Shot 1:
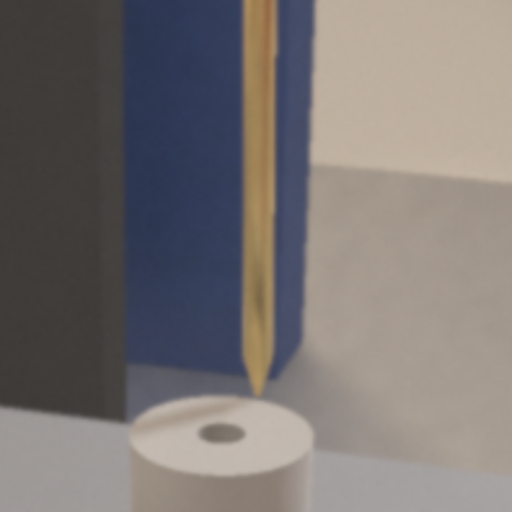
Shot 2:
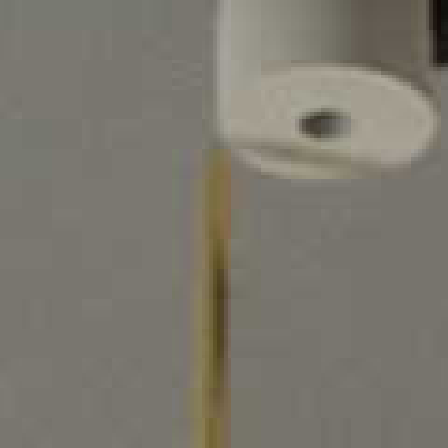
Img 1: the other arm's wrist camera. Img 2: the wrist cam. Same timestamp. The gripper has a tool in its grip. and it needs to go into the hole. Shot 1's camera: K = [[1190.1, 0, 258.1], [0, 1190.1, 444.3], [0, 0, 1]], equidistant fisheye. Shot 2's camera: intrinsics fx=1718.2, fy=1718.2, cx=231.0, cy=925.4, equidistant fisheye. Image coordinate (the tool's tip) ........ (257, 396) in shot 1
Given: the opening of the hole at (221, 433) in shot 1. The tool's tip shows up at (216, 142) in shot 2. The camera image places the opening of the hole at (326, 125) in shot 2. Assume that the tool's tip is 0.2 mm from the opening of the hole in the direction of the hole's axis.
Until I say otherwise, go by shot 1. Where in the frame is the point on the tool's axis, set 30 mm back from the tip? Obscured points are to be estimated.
(259, 54)
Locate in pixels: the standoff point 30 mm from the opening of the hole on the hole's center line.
(228, 69)
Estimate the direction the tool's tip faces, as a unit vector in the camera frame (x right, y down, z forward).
[0.00, 0.92, 0.40]
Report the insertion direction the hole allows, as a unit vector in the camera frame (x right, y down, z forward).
[-0.03, 0.90, 0.43]
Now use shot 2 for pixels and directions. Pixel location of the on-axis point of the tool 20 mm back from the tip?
(211, 392)
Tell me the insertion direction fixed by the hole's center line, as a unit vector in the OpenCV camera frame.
[0.00, -0.99, 0.11]
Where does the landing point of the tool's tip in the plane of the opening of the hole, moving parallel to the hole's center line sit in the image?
(216, 140)
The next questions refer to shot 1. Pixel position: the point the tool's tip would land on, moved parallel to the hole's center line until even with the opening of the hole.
(257, 398)
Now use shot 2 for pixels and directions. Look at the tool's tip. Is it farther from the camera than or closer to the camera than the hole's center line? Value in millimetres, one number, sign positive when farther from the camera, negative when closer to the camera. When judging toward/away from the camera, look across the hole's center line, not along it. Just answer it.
2.0
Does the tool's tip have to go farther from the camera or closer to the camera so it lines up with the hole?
closer
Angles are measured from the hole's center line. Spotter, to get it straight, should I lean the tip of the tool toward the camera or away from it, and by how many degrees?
Away from the camera, 2.2°
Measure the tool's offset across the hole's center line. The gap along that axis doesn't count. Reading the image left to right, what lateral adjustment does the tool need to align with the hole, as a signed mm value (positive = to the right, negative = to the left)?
+7.9 mm
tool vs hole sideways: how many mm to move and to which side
7.9 mm, right
